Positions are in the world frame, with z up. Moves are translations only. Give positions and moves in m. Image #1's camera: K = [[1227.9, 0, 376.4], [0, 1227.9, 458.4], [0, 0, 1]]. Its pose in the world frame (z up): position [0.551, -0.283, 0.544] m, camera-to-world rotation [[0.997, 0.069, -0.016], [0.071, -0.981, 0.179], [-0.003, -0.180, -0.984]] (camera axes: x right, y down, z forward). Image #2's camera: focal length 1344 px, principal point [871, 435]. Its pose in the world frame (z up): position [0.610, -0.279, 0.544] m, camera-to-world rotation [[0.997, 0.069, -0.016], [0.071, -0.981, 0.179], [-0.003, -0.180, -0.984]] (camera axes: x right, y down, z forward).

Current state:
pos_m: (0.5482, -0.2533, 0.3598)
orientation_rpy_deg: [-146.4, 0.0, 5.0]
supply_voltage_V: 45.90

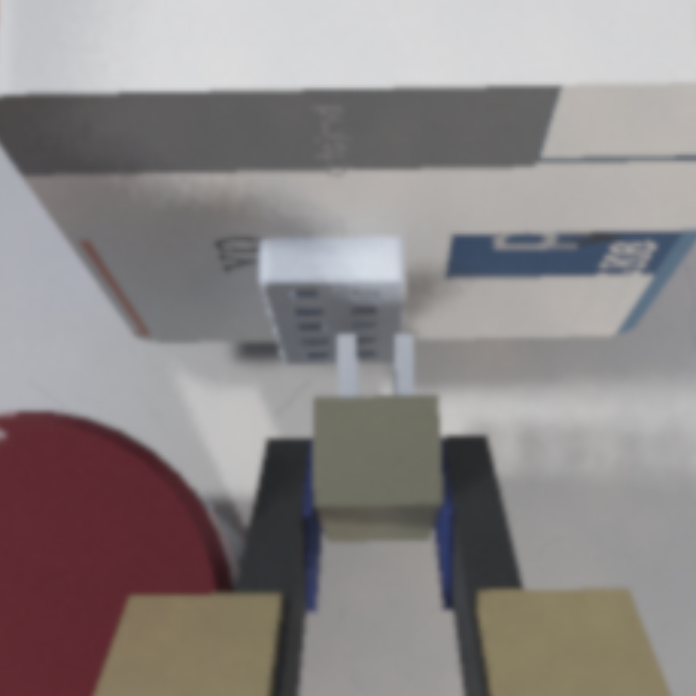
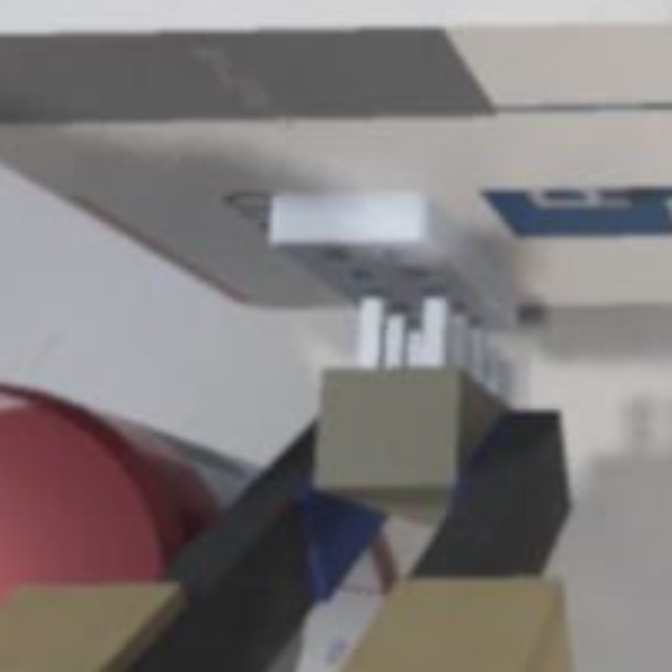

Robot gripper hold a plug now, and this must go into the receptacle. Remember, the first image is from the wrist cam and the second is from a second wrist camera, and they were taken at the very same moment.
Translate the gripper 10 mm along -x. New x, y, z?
(0.5382, -0.2533, 0.3598)
